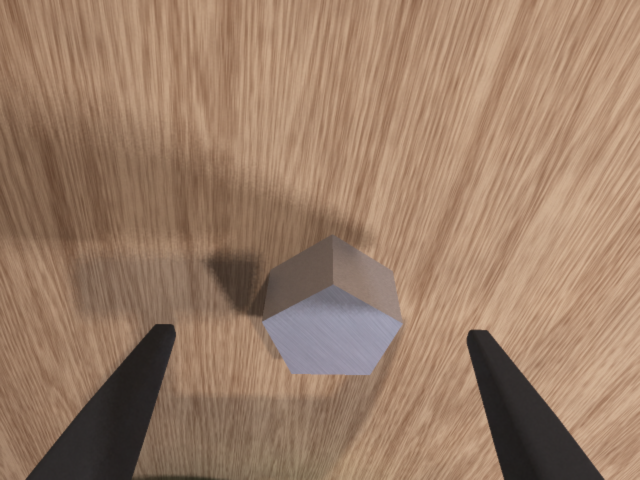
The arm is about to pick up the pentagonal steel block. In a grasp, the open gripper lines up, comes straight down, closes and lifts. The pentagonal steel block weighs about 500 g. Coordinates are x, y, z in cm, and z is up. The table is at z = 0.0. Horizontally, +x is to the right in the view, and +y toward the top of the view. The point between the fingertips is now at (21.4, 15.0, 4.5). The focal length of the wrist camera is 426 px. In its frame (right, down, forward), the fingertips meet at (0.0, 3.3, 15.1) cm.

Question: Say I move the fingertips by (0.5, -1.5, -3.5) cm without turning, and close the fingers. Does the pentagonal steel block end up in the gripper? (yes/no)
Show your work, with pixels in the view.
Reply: Open fingertips: (216, 292) and (451, 297)
Their height above the table: 1.0 cm
Way in: clear.
The fingers overlap it by 2.2 cm from their tips.
Width at the pads: 5.4 cm
Once gripped, the pads press on it about 15° from head-on.
Weight: about 500 g
Center of mass: (331, 309), 0.3 cm horizontally from the middle of where it's gripped
The pads can hold that.
Answer: yes
